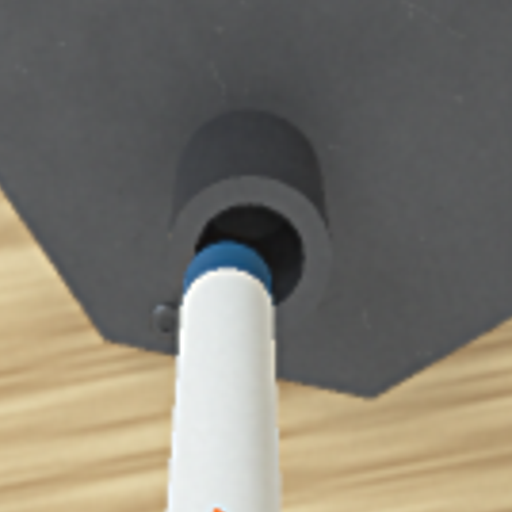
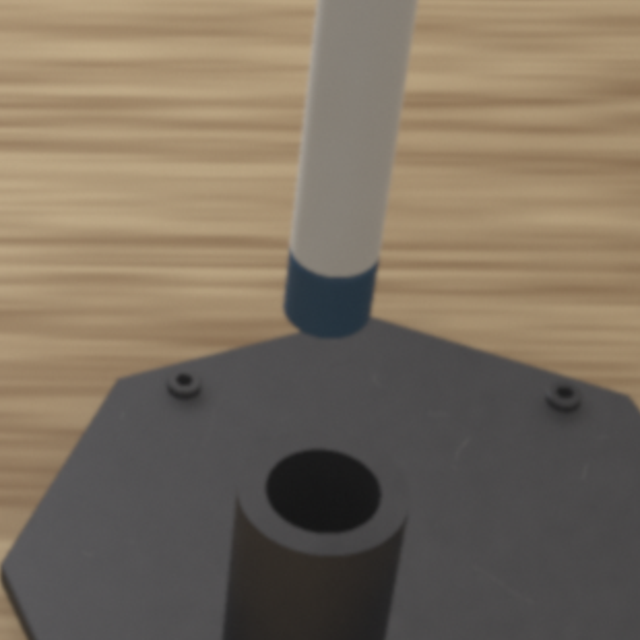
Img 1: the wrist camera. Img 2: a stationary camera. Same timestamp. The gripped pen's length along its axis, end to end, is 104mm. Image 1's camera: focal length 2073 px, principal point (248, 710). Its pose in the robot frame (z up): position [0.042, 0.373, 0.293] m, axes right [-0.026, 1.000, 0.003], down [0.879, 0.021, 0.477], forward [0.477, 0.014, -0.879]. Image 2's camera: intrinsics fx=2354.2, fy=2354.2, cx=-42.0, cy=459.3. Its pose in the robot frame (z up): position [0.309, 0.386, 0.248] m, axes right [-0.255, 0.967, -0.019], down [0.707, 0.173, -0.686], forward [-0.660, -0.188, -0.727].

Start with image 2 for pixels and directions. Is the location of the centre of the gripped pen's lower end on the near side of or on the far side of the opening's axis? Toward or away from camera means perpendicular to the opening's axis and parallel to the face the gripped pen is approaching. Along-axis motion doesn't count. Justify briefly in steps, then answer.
Image 2: leading end at (326, 314), opening at (323, 490)
Image 1: leading end at (227, 283), opening at (249, 258)
Let g be the gap along the axis, d the offset away from image 2's camera, and s the offset to the right in image 2
s ≈ -2.4 mm
In image 2 it looks 19.8 mm out along the axis: 0.68 g + 0.73 d = 19.8
In image 1 it looks 2.7 mm out along the axis: 0.28 g - 0.96 d - 0.02 s = 2.7
Solving: g = 24.4 mm, d = 4.4 mm
Answer: far side
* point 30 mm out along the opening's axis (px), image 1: (250, 335)
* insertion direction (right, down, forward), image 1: [0.00, -0.48, 0.88]
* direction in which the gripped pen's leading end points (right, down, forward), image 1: [0.00, -0.49, 0.87]
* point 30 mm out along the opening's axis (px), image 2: (348, 306)
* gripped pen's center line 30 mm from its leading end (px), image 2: (353, 106)
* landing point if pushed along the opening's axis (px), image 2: (307, 462)
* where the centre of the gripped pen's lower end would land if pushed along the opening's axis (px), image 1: (229, 224)
